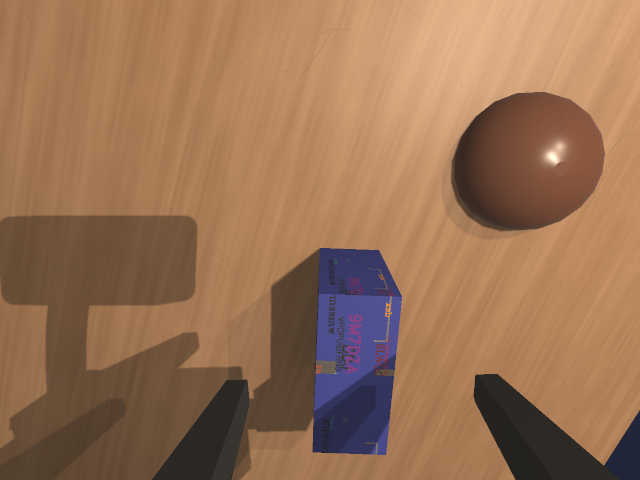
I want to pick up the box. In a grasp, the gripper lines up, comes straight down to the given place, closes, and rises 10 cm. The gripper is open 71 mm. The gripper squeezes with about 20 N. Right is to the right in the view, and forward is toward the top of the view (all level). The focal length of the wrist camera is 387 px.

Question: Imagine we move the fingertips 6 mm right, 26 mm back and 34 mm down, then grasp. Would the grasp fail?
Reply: Yes
